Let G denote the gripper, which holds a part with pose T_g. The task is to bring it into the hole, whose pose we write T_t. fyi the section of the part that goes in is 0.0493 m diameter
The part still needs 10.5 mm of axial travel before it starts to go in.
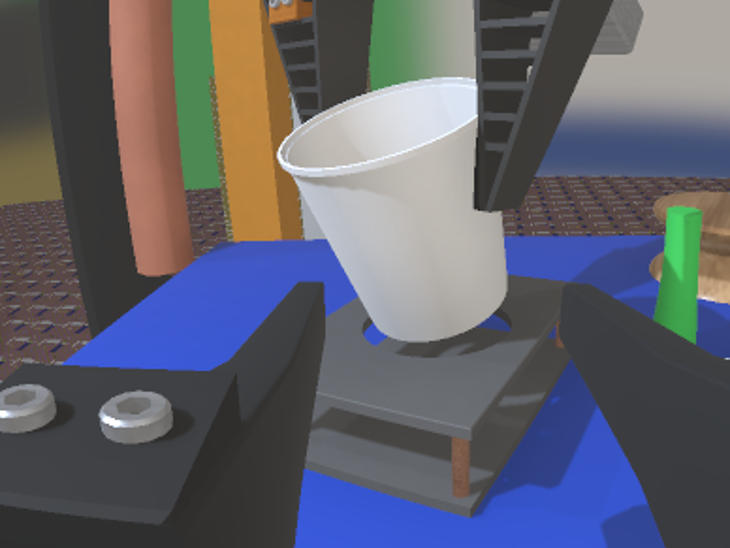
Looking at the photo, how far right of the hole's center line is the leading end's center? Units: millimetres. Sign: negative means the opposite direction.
+0.9
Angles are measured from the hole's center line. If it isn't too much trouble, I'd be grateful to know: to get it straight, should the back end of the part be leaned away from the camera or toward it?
Away
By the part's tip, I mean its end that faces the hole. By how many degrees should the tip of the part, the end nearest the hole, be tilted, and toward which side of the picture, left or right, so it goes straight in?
12° to the left
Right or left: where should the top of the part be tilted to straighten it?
right
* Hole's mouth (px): (436, 324)
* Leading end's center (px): (438, 295)
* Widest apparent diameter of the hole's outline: 150 px
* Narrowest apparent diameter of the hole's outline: 60 px
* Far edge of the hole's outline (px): (436, 297)
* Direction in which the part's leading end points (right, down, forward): [0.28, 0.81, 0.52]
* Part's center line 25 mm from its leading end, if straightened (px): (435, 226)
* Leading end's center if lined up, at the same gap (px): (435, 296)
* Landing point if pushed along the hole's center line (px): (439, 323)
